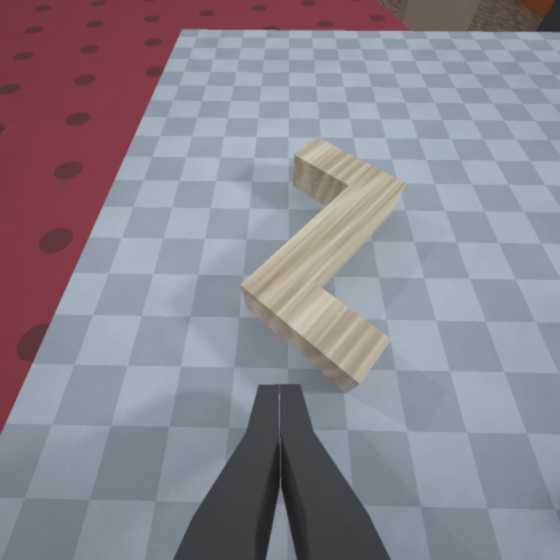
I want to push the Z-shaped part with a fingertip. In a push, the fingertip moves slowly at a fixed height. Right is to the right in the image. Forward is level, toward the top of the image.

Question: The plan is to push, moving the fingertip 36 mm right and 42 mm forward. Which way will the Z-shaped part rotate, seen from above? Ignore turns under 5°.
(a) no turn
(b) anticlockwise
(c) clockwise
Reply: b
